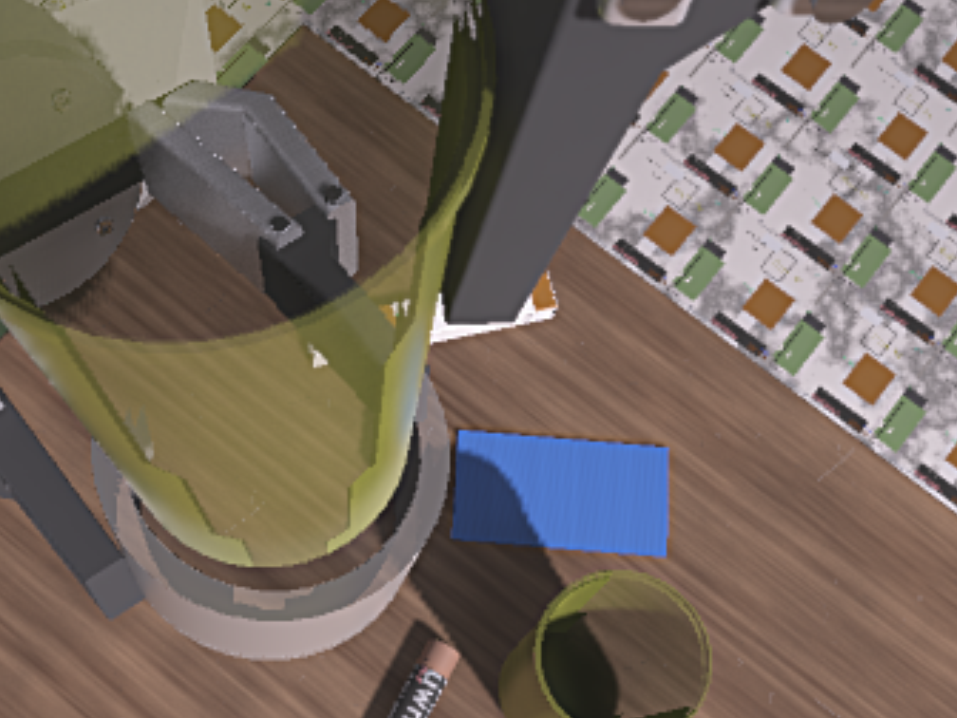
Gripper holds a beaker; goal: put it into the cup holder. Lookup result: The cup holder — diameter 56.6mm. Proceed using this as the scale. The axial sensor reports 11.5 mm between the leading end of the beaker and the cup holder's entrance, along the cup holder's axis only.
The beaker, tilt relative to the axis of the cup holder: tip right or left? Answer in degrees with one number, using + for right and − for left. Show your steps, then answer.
Tip at [267, 430]
50 mm back along its center line: [227, 261]
If it were straight, that would be at [275, 259]
The difference has a component of 47.8 px left
At about 8.0 px/mm, that's 47.8 / 8.0 = 6.0 mm
Its back end leans asin(6.0 / 50) = 7° that way, so its tip points right
So: 7
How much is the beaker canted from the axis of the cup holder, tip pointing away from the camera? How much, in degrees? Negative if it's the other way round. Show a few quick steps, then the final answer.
If it were straight, the beaker would be seen about 25° from end-on
It's seen about 25° from end-on
Its back end leans 25 - 25 = 0°
So: 0
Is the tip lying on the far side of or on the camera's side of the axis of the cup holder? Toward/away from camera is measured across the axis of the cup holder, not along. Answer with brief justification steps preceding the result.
Tip at [267, 430], cup holder at [273, 446]
Gap along the axis ≈ 11.5 mm
Pushed straight in, it lands at [266, 457]
Its miss has a component of 10.7 px towards the camera
Scale that way ≈ 4.96 px/mm
Offset = 10.7 / 4.96 = 2.2 mm
So: camera's side
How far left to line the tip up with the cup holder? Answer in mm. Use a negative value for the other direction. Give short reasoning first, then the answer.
Tip at [267, 430], cup holder at [273, 446]
Gap along the axis ≈ 11.5 mm
Pushed straight in, it lands at [266, 457]
Its miss has a component of 7.1 px left
Scale that way ≈ 5.3 px/mm
Offset = 7.1 / 5.3 = 1.3 mm
So: -1.3
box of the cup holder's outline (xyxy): [122, 311, 420, 590]
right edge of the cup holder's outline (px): [420, 458]
